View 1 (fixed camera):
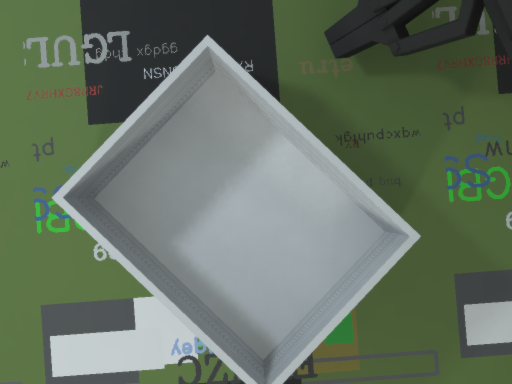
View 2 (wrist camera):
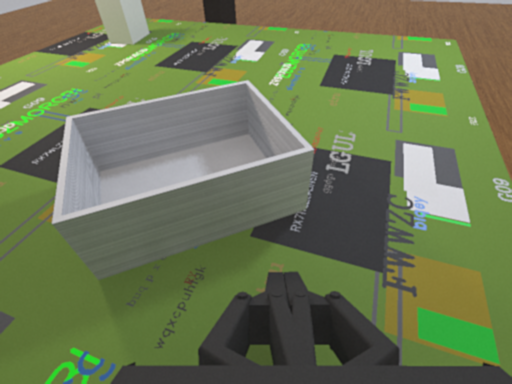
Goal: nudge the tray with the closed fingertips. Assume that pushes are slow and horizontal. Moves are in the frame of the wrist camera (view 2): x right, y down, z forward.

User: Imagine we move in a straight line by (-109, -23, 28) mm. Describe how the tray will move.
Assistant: It slides, and turns clockwise by about 15° (seen from above).

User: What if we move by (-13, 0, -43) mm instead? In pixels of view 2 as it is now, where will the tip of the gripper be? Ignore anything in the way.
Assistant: (261, 322)

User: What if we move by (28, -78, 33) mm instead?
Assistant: (320, 155)

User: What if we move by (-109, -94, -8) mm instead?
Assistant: (78, 114)
